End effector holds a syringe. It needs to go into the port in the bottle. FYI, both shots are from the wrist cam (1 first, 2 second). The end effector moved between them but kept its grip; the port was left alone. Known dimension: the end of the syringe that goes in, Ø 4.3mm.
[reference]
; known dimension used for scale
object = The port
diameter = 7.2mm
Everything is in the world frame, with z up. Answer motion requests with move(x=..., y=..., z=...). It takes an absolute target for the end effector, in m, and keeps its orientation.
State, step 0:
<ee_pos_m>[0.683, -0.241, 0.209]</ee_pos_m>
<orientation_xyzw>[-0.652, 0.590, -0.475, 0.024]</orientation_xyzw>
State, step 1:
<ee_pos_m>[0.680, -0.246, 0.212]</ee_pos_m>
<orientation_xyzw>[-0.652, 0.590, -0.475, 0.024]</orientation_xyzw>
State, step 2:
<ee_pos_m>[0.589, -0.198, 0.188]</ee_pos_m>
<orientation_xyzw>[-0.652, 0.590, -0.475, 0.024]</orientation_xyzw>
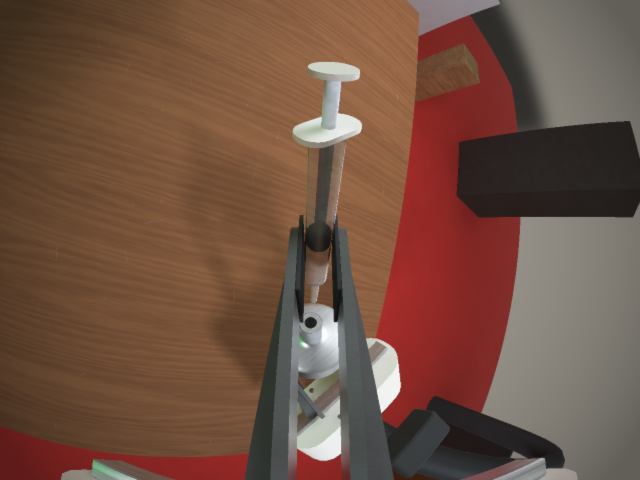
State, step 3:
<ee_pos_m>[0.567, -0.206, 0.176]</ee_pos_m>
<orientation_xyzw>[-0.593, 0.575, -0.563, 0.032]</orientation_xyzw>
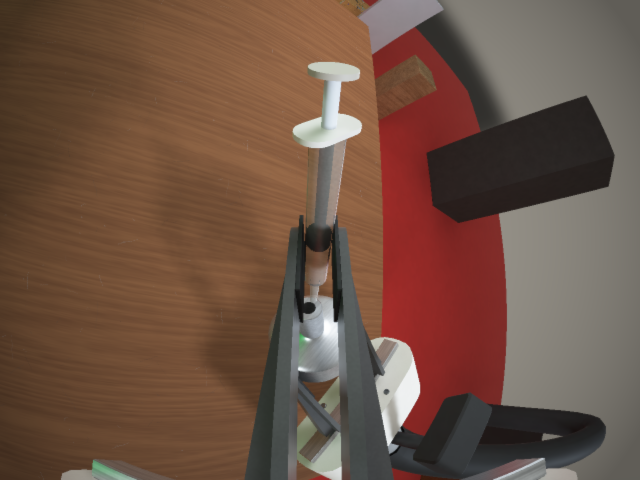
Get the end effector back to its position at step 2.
move(x=0.589, y=-0.198, z=0.188)
